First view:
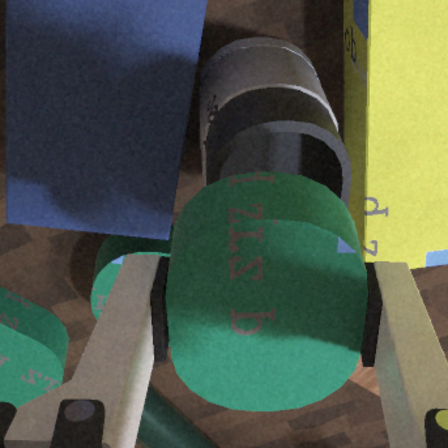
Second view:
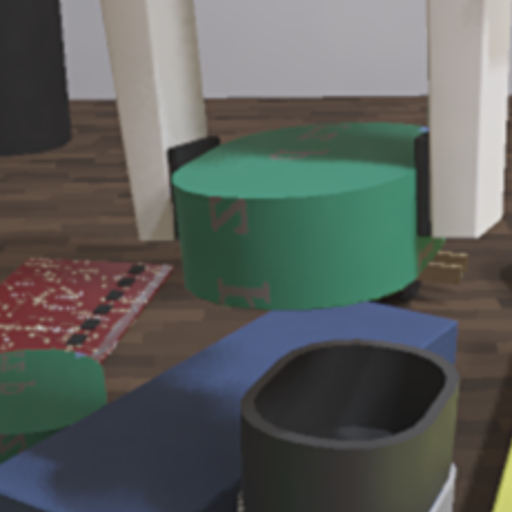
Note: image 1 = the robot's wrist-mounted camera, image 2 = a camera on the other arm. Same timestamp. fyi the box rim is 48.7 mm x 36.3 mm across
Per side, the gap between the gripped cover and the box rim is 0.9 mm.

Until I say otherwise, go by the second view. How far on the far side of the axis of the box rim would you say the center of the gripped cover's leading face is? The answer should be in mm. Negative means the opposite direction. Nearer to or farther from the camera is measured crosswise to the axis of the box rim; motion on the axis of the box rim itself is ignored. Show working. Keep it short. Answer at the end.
The second view: leading end at [317, 258], box rim at [352, 388]
The first view: leading end at [264, 272], box rim at [279, 206]
Let g be the gap along the axis, d the offset away from the second view's camera, and s the offset to the right in the second view
s ≈ -7.1 mm
In the second view it looks 22.9 mm out along the axis: 0.91 g + 0.42 d + 0.01 s = 22.9
In the first view it looks 13.9 mm out along the axis: 0.55 g - 0.83 d - 0.08 s = 13.9
Solving: g = 25.0 mm, d = 0.5 mm
Answer: 0.5
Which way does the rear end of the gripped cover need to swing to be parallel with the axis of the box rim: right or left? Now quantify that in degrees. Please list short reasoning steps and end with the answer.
Leading end at [317, 258]
10 mm back along its center line: [313, 202]
If it were straight, that would be at [318, 203]
The difference has a component of 4.3 px left
At about 5.74 px/mm, that's 4.3 / 5.74 = 0.7 mm
Its rear end leans asin(0.7 / 10) = 4° that way, so its leading end points right
Answer: 4 deg right
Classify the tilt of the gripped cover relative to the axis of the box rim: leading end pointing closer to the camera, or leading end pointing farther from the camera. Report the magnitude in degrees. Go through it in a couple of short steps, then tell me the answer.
Leading end at [317, 258]
10 mm back along its center line: [313, 202]
If it were straight, that would be at [318, 203]
The difference has a component of 0.4 px farther from the camera
At about 1.64 px/mm, that's 0.4 / 1.64 = 0.2 mm
Its rear end leans asin(0.2 / 10) = 1° that way, so its leading end points closer to the camera
Answer: 1 deg closer
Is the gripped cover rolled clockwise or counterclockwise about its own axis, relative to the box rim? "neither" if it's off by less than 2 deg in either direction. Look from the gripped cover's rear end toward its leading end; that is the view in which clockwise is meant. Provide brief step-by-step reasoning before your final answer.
Across its leading end, its midline runs from [212, 254] to [430, 263]
Matched to the box rim, that would run from [212, 254] to [429, 264]
So it's rolled about 1° counterclockwise
Answer: neither
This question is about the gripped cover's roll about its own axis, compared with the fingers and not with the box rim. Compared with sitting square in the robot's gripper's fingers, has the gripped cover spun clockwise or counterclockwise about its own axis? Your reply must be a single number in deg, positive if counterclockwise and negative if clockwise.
1
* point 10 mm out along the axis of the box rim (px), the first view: [285, 228]
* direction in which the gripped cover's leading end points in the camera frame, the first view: [-0.03, -0.58, 0.81]
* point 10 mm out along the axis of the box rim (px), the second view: [353, 339]
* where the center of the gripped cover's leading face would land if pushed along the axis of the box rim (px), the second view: [314, 386]
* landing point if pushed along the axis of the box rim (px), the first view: [253, 213]
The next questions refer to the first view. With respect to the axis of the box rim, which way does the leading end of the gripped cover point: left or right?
right
